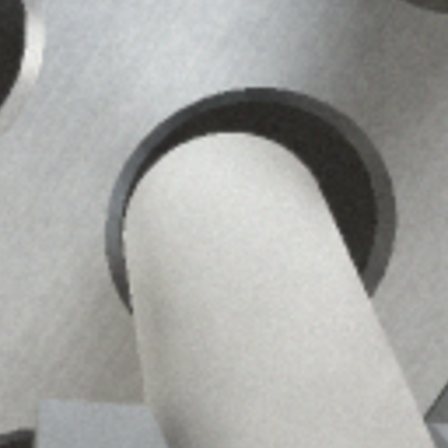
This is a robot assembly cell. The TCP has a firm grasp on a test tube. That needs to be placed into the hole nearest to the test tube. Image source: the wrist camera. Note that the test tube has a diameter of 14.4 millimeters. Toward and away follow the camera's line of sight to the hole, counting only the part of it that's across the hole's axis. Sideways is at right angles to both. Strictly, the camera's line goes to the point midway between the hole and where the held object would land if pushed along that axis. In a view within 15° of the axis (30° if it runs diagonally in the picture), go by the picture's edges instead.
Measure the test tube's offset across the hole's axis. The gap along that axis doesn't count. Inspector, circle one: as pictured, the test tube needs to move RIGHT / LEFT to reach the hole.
Right
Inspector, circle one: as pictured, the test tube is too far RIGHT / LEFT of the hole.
Left
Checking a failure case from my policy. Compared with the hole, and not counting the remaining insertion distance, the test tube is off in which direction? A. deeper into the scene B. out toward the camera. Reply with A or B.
B
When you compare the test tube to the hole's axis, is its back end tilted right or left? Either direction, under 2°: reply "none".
none
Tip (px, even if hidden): (223, 228)
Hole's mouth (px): (249, 230)
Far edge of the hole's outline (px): (289, 342)
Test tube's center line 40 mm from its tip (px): (271, 396)
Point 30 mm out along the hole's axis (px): (293, 349)
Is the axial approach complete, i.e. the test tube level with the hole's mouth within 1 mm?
Yes
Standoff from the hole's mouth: 0.2 mm
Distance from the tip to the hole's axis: 1.9 mm
